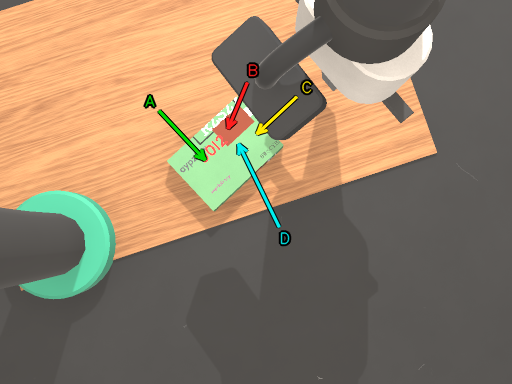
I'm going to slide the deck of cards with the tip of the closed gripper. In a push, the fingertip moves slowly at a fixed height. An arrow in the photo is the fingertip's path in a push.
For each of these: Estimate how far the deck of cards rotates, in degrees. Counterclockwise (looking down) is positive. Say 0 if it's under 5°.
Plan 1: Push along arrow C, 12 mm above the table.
0
